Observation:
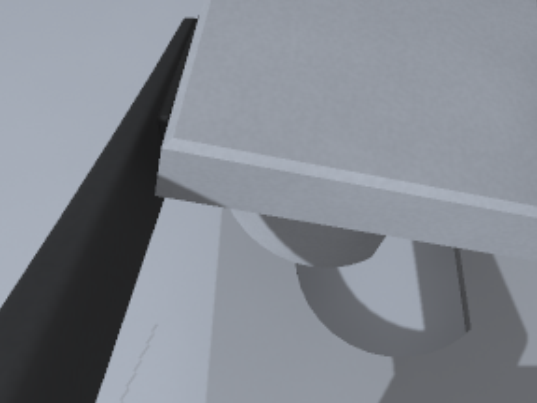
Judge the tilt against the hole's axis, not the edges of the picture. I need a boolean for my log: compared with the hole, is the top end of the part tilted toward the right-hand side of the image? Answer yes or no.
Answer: yes

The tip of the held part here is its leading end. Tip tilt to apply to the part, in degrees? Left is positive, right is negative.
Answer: -15°

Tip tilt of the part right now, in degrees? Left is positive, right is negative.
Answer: +15°

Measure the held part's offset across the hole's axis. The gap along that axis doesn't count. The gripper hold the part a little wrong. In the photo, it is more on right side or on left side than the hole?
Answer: Left side

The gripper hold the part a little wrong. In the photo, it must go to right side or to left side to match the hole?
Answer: Right side

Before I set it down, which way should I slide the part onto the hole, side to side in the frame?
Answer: Right

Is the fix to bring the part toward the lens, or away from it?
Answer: Toward the lens, 7.5 mm.

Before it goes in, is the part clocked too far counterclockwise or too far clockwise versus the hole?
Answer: clockwise

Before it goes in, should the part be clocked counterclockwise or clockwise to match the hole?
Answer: counterclockwise

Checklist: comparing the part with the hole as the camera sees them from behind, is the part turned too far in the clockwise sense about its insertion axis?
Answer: Yes
